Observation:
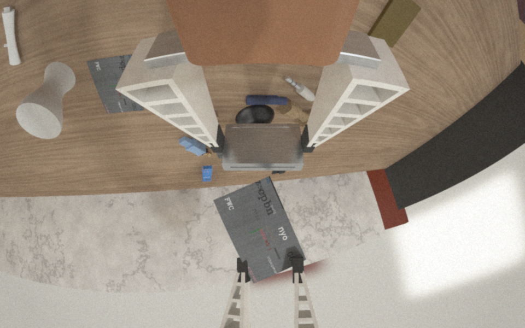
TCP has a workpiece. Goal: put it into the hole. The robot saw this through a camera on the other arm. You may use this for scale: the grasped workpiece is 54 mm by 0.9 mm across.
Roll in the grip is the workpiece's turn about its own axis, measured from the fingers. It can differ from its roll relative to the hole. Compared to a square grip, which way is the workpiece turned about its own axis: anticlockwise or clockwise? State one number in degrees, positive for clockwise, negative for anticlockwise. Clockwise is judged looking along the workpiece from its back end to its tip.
16
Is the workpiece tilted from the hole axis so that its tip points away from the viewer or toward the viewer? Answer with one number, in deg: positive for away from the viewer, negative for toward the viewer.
-19
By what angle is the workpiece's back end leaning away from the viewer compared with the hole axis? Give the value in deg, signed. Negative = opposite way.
19
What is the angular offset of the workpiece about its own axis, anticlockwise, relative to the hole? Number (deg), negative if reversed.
-2
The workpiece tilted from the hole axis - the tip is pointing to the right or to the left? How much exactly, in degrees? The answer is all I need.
25° left
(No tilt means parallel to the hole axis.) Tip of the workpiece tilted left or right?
Left
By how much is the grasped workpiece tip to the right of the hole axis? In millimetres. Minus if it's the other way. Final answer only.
-18
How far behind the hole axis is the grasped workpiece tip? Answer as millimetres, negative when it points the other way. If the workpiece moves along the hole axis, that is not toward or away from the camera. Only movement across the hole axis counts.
14
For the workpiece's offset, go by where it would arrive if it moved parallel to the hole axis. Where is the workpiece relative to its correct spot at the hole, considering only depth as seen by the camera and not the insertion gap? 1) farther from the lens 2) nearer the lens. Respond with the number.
1
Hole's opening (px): (262, 167)
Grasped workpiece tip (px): (241, 188)
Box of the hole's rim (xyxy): [231, 166, 294, 167]
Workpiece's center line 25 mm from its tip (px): (253, 214)
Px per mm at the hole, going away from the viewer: 0.5
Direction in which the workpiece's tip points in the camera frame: [-0.40, -0.91, 0.08]
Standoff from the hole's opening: 14 mm
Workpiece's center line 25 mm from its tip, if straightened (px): (240, 216)
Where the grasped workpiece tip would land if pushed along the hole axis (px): (242, 173)
